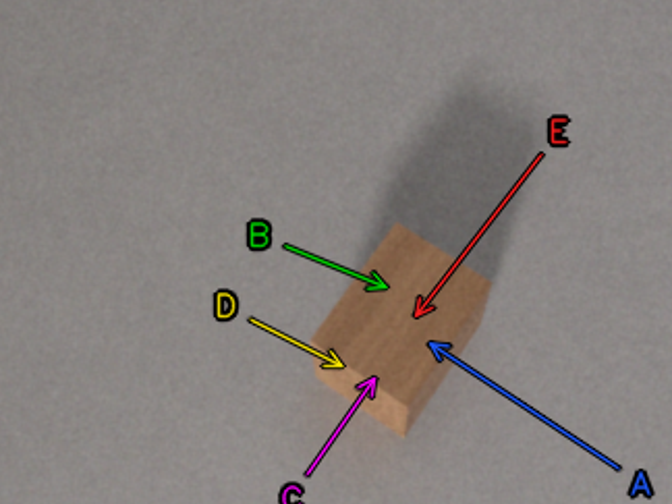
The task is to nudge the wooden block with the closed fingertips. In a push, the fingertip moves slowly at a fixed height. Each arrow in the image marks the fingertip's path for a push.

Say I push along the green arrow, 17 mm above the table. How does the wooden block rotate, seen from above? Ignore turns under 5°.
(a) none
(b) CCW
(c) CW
c
